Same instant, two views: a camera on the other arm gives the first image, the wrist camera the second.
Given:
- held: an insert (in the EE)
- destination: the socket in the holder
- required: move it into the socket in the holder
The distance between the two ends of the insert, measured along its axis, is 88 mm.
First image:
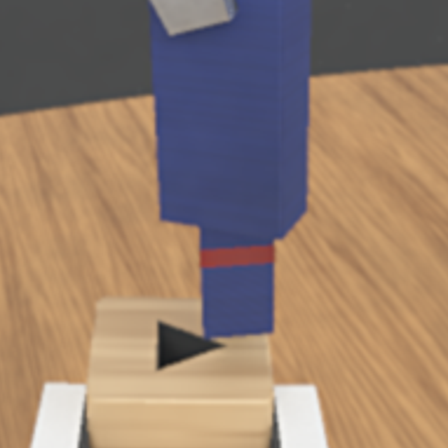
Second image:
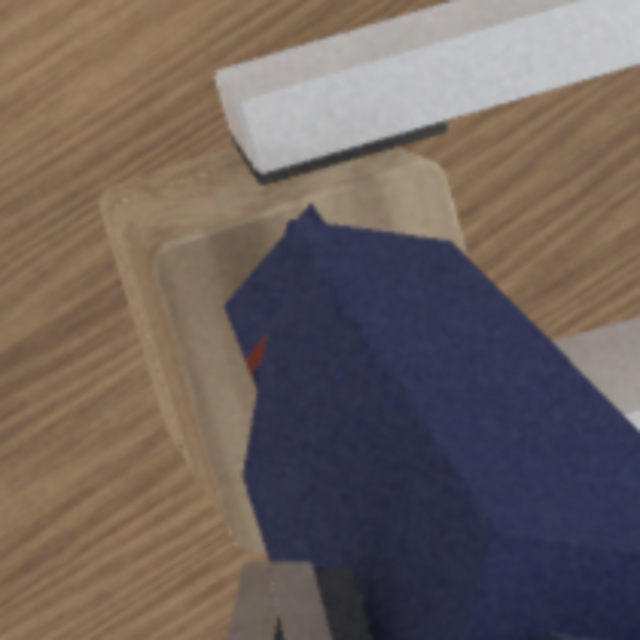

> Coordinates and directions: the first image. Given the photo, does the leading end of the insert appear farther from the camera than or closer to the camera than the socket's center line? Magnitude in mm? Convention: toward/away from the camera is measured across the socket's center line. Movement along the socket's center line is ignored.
farther, 2.4 mm
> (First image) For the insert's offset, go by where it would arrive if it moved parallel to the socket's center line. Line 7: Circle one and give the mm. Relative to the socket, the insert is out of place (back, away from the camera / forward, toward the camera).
Back, away from the camera, 2.4 mm
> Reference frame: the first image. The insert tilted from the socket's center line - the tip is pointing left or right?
right
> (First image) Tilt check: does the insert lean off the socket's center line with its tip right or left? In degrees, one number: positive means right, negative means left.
+3
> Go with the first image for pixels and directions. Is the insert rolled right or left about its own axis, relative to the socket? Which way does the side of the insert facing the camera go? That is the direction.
left
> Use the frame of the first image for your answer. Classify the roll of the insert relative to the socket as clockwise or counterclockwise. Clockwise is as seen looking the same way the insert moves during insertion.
clockwise
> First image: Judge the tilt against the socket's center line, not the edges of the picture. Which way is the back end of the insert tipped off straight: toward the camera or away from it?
The back end is tipped away from the camera.
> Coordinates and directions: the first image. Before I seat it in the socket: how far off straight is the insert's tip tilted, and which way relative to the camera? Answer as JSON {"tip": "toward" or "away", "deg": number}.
{"tip": "toward", "deg": 7}
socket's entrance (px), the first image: (180, 345)
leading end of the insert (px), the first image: (236, 326)
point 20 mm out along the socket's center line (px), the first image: (181, 238)
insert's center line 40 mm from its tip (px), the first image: (232, 82)
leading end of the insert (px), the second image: (296, 275)
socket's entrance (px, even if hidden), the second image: (340, 359)
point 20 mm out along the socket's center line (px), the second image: (430, 439)
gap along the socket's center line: 2.2 mm
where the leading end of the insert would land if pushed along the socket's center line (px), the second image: (288, 269)
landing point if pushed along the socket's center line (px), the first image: (235, 337)
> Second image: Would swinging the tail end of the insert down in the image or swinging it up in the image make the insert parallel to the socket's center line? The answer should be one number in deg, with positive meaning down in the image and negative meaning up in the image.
-5
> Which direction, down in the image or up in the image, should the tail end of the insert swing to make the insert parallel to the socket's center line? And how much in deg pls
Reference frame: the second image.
up, 5°
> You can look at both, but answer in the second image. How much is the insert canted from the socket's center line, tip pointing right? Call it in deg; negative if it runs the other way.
+6
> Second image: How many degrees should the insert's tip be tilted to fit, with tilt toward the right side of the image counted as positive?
-6°
